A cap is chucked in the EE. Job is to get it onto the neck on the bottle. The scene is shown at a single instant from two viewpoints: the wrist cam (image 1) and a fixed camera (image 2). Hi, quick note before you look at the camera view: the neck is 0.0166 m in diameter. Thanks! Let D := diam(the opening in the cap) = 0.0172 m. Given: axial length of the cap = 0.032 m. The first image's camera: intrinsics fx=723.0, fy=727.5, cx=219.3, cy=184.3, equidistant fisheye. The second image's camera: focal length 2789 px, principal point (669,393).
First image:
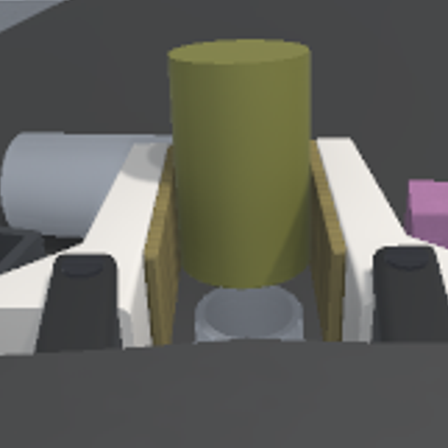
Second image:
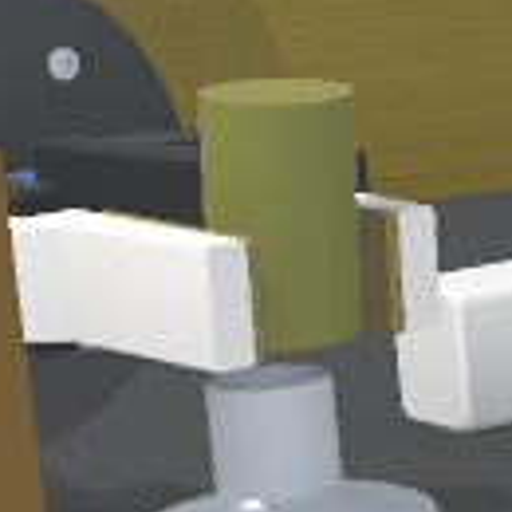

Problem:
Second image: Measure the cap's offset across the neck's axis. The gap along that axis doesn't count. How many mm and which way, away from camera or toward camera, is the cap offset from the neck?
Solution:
4 mm toward the camera.
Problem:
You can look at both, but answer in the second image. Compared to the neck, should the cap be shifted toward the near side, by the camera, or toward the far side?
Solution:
Toward the far side, 4 mm.
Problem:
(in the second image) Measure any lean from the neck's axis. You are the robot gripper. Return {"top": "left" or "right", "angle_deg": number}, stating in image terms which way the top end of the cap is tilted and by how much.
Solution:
{"top": "right", "angle_deg": 3}
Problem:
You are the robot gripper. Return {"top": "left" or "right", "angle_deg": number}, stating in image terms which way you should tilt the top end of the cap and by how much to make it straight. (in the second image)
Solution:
{"top": "left", "angle_deg": 3}
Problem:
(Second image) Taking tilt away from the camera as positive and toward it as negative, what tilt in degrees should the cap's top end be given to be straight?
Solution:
+5°
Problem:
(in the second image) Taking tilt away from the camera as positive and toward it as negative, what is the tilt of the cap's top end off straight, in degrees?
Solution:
-5°
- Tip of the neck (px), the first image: (248,311)
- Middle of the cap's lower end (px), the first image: (245,259)
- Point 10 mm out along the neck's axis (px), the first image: (247,254)
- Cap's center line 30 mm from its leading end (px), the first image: (239,63)
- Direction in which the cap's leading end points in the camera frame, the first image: [0.04, 0.94, 0.34]
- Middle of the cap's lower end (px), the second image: (285,332)
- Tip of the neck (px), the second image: (268,376)
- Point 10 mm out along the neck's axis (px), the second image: (260,302)
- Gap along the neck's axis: 6 mm
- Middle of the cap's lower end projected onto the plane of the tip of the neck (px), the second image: (290,379)
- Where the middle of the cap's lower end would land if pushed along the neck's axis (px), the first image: (246,293)
